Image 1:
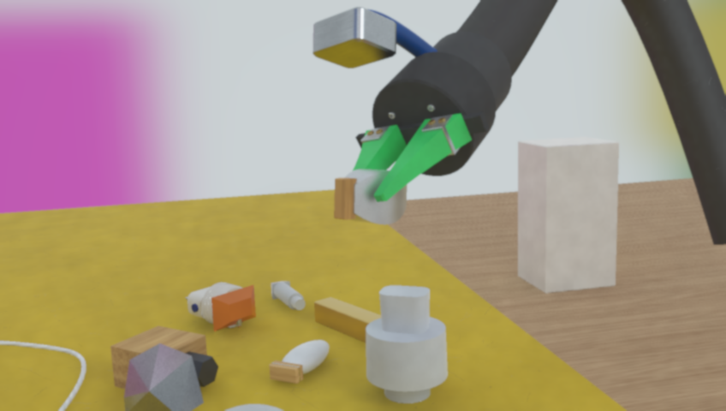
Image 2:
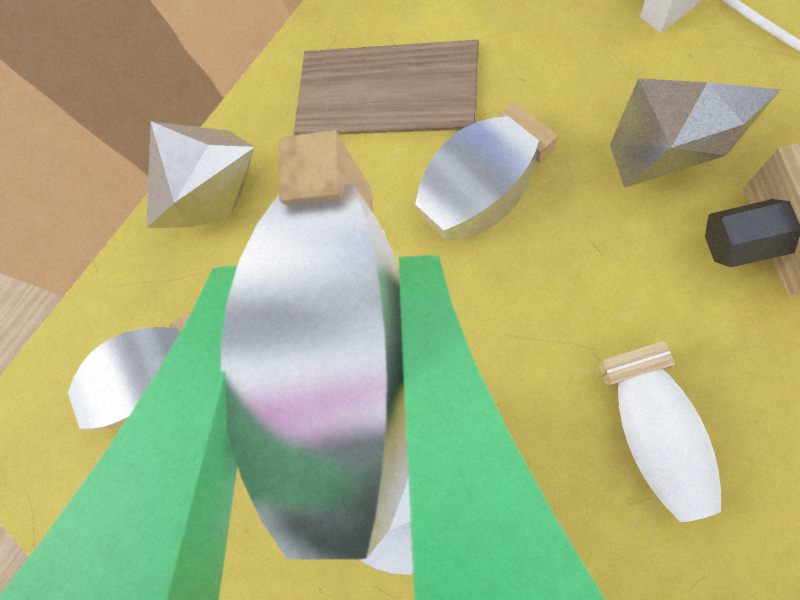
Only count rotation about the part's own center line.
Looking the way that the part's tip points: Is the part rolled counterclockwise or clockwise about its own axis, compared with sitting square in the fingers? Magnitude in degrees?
9 deg counterclockwise
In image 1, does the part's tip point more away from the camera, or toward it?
Toward
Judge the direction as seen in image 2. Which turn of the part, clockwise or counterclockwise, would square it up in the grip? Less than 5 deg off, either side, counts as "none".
Clockwise
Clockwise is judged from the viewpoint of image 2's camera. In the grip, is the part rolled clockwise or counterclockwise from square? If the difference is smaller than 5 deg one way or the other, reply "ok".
Counterclockwise
